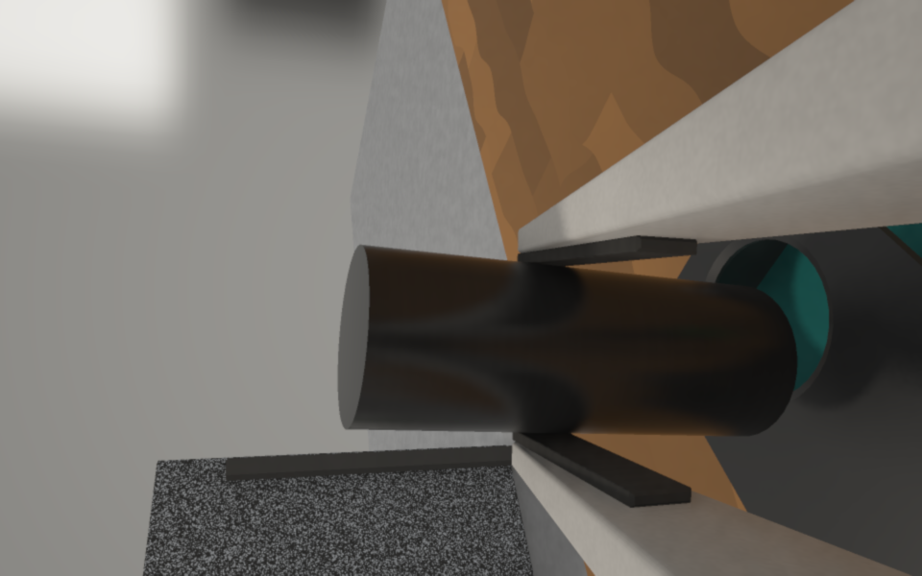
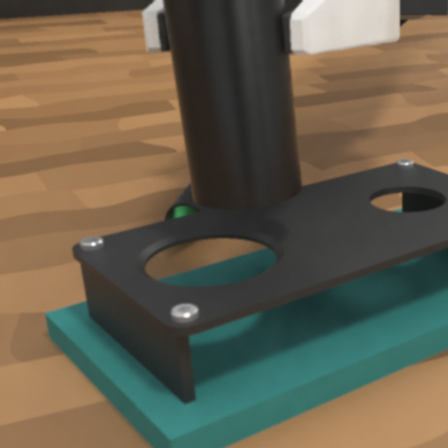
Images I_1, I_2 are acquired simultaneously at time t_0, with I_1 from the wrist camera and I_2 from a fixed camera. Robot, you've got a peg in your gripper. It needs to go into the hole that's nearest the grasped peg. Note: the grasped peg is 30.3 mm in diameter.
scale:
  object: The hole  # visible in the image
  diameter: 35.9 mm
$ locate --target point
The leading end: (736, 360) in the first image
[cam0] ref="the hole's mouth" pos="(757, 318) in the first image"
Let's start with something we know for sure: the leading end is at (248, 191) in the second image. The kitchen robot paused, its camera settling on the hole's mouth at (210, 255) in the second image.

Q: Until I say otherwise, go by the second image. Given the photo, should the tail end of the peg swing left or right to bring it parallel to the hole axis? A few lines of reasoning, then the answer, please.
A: Leading end at (248, 191)
30 mm back along its center line: (234, 82)
If it were straight, that would be at (240, 82)
The difference has a component of 5.6 px left
At about 3.85 px/mm, that's 5.6 / 3.85 = 1.5 mm
Its tail end leans asin(1.5 / 30) = 3° that way, so its leading end points right
Final answer: right

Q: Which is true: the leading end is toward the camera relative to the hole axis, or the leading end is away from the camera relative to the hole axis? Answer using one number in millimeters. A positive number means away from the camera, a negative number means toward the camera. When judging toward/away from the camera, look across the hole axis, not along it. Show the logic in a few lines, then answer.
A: The second image: leading end at (248, 191), hole at (210, 255)
The first image: leading end at (736, 360), hole at (757, 318)
Let g be the gap along the axis, d the offset away from the second image's camera, and s the offset to the right in the second image
s ≈ 11.5 mm
In the second image it looks 16.7 mm out along the axis: 0.92 g + 0.39 d - 0.01 s = 16.7
In the first image it looks 3.7 mm out along the axis: 0.74 g - 0.65 d - 0.2 s = 3.7
Solving: g = 15.0 mm, d = 7.8 mm
Final answer: 7.8

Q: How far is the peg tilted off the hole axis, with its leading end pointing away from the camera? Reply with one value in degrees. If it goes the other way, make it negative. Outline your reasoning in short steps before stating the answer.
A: If it were straight, the peg would be seen about 71° from end-on
It's seen about 73° from end-on
Its tail end leans 73 - 71 = 2° away from the camera, so its leading end points toward the camera
Final answer: -2
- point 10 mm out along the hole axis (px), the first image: (720, 317)
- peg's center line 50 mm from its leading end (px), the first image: (508, 345)
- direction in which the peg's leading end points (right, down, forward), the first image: [0.95, 0.09, 0.31]
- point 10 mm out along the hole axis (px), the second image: (207, 221)
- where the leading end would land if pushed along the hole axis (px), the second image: (251, 241)
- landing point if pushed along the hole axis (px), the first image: (795, 360)
